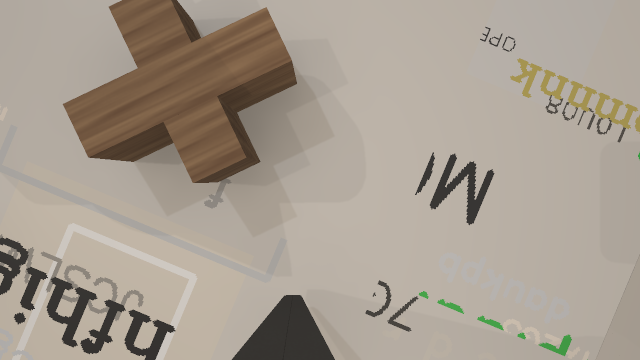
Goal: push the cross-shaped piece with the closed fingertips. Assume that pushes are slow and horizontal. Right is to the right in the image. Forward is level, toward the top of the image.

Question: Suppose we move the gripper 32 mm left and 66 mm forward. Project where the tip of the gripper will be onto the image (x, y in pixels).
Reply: [208, 124]

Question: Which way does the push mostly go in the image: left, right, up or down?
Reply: up

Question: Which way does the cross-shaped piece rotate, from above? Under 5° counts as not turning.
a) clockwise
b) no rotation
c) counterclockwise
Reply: b

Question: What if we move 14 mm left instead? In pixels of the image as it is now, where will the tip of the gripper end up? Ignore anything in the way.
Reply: [256, 298]

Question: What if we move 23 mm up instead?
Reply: [287, 322]

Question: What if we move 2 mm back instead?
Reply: [293, 303]

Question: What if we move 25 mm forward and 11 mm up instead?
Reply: [290, 237]
